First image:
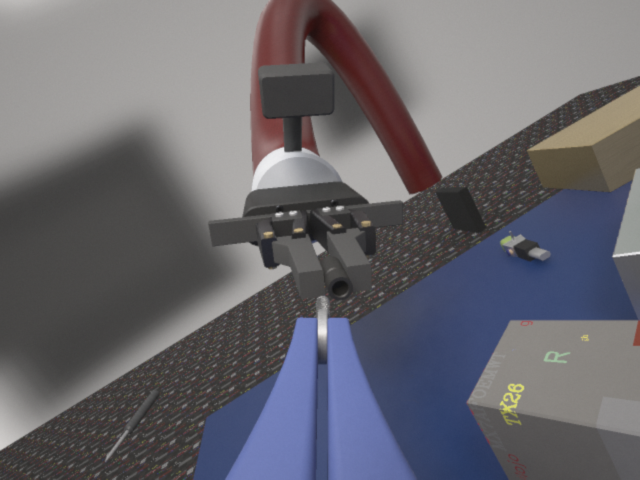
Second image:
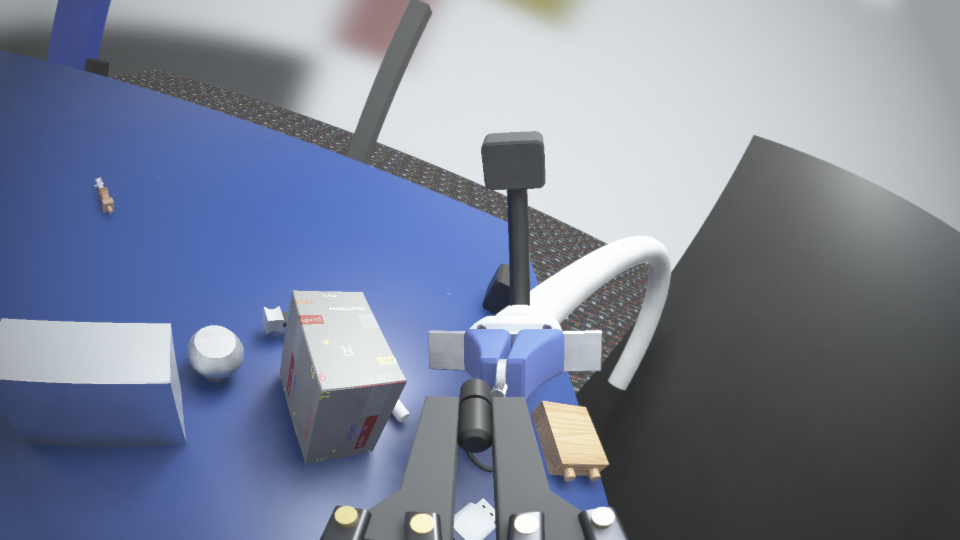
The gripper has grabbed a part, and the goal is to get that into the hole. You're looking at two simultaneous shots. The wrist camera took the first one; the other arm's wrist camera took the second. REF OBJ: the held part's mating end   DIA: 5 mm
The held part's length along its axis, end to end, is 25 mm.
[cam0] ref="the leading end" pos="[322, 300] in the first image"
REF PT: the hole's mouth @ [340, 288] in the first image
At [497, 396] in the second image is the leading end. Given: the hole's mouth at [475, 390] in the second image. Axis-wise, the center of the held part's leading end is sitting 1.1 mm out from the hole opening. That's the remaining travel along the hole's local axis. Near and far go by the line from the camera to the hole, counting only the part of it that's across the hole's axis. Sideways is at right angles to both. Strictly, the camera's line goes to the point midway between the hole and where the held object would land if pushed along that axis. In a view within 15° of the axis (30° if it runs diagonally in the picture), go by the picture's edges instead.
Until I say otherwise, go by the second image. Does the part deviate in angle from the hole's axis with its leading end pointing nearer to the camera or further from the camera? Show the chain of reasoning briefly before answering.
Leading end at [497, 396]
20 mm back along its center line: [503, 380]
If it were straight, that would be at [494, 363]
The difference has a component of 15.4 px further from the camera
At about 2.21 px/mm, that's 15.4 / 2.21 = 7.0 mm
Its back end leans asin(7.0 / 20) = 20° that way, so its leading end points nearer to the camera
So: Nearer
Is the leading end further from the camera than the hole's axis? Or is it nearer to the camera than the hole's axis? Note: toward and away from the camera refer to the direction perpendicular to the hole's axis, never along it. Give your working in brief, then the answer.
The second image: leading end at [497, 396], hole at [475, 390]
The first image: leading end at [322, 300], hole at [340, 288]
Let g be the gap along the axis, d the offset away from the second image's camera, and s the offset to the right in the second image
s ≈ 6.8 mm
In the second image it looks -1.9 mm out along the axis: 0.6 g - 0.8 d + 0.04 s = -1.9
In the first image it looks 1.1 mm out along the axis: 0.47 g + 0.82 d - 0.33 s = 1.1
Solving: g = 1.0 mm, d = 3.5 mm
So: Further
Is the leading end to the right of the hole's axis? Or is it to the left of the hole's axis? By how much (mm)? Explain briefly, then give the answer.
Leading end at [497, 396], hole at [475, 390]
Gap along the axis ≈ 1.1 mm
Pushed straight in, it lands at [497, 398]
Its miss has a component of 21.8 px to the right
Scale that way ≈ 3.18 px/mm
Offset = 21.8 / 3.18 = 6.9 mm
So: Right, 6.9 mm
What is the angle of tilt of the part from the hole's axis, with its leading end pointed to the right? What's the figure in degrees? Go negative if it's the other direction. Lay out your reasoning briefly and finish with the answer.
Leading end at [497, 396]
20 mm back along its center line: [503, 380]
If it were straight, that would be at [494, 363]
The difference has a component of 8.5 px to the right
At about 2.71 px/mm, that's 8.5 / 2.71 = 3.1 mm
Its back end leans asin(3.1 / 20) = 9° that way, so its leading end points to the left
So: -9
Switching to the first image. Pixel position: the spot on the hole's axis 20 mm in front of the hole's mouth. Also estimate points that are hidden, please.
[353, 315]
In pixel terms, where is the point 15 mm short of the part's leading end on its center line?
[322, 334]
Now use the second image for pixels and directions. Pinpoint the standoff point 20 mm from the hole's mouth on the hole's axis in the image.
[475, 357]
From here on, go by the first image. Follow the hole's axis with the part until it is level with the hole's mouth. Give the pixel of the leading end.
[322, 299]
